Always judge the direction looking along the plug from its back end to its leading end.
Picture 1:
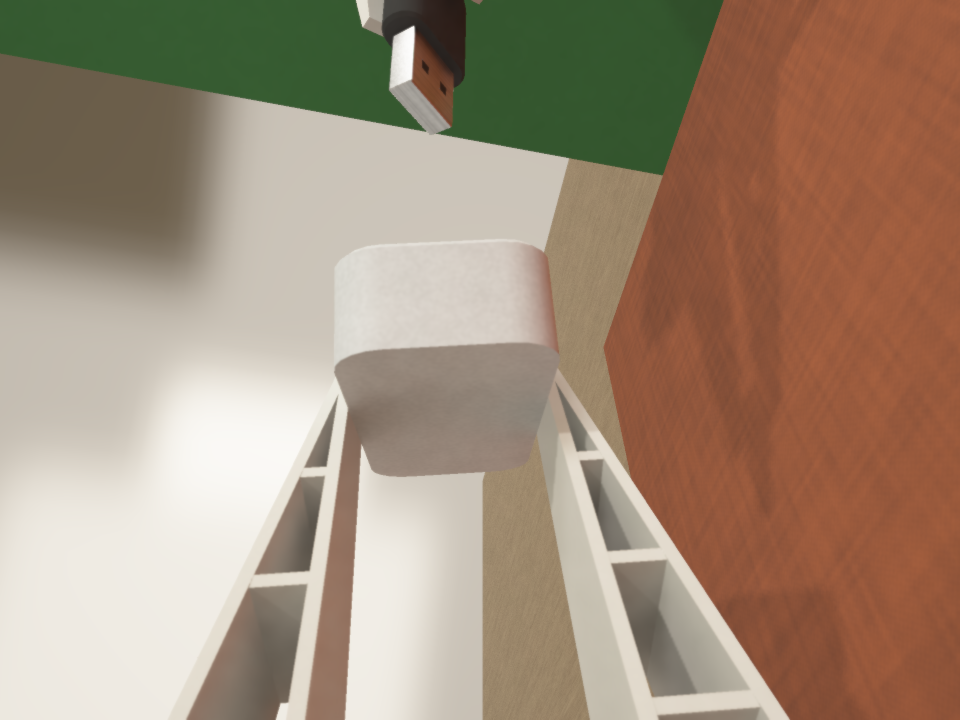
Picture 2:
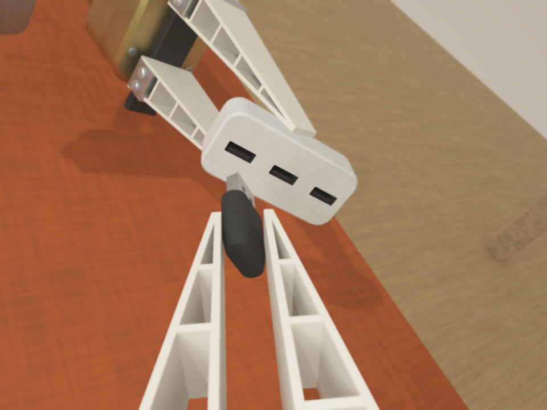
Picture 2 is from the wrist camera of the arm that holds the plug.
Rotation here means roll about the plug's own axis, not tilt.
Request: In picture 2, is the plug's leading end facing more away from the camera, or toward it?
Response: Away
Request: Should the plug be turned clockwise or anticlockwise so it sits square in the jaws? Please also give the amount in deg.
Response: Clockwise, 25°
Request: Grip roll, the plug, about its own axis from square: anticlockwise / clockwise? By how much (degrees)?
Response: Anticlockwise, 25°
